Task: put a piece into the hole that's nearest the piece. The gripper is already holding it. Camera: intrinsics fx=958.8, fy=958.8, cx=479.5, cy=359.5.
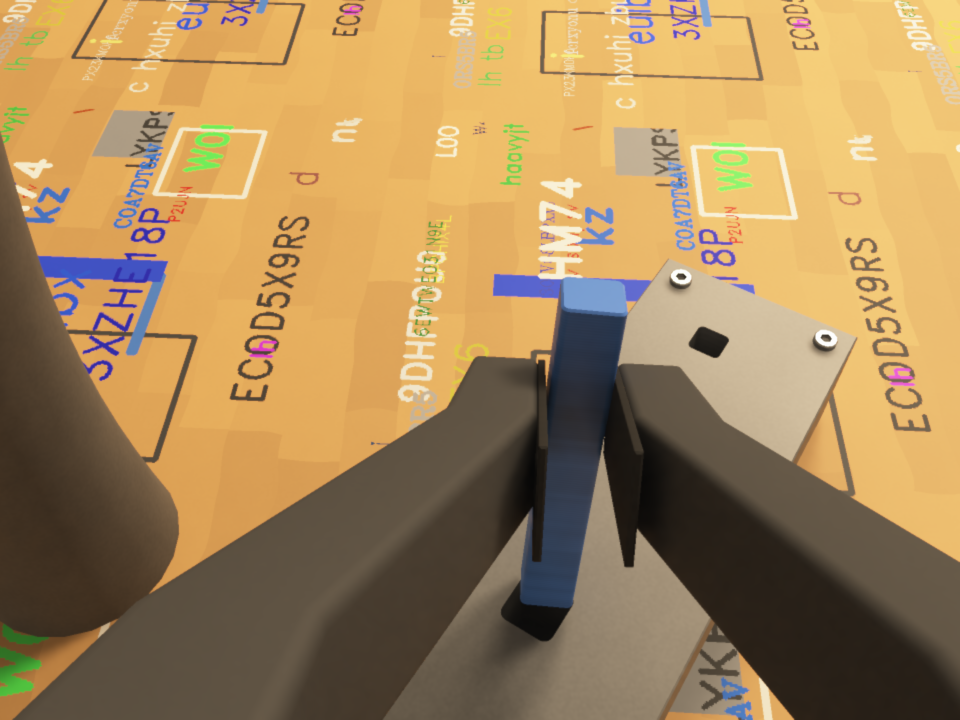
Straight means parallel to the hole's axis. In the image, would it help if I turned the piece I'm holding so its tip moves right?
Yes

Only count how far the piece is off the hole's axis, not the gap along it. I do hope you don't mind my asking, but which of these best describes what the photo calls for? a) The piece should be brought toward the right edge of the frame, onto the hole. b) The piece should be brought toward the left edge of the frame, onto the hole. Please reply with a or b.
b

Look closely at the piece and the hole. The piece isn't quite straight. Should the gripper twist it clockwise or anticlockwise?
clockwise

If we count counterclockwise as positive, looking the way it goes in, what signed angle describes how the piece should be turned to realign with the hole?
-29°

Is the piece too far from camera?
Yes

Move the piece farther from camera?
No

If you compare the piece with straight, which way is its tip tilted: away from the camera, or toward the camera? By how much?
Toward the camera, 15 degrees

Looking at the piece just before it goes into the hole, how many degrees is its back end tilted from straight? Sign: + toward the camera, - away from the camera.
-15°
